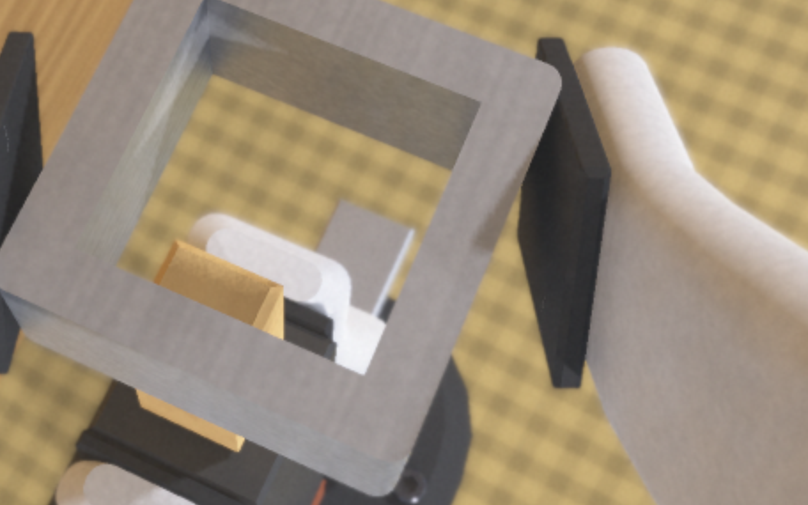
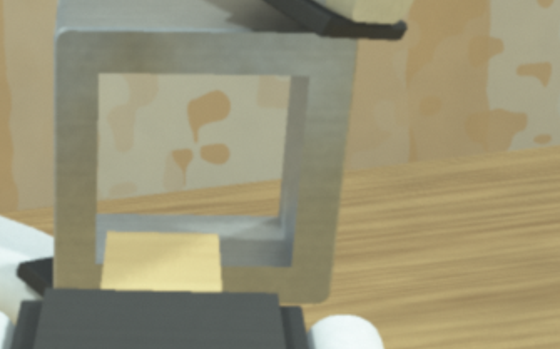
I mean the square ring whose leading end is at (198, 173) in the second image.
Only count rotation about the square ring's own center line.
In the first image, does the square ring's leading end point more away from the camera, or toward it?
away
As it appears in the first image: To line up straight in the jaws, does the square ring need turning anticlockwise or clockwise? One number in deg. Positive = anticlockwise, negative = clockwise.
+23
